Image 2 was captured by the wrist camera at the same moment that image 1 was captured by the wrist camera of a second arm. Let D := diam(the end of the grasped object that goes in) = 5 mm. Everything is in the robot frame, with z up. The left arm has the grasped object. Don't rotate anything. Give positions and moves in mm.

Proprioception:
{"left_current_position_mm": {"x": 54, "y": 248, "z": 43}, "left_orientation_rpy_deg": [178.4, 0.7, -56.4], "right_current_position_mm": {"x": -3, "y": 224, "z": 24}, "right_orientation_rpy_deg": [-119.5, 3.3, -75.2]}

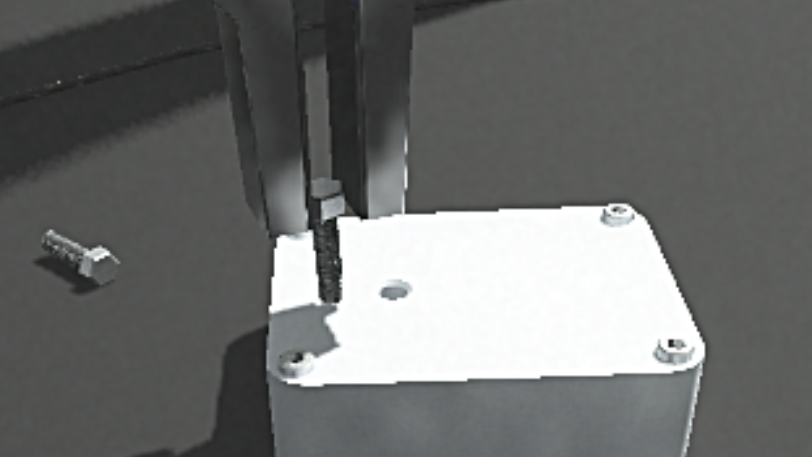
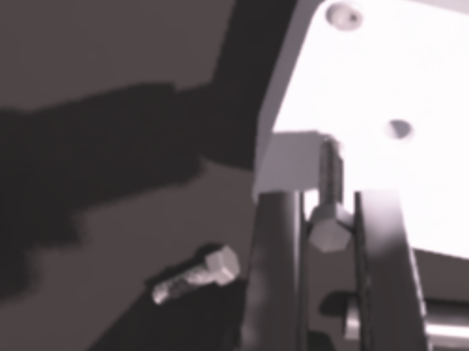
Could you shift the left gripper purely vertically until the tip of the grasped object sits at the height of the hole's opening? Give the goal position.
{"x": 54, "y": 248, "z": 41}
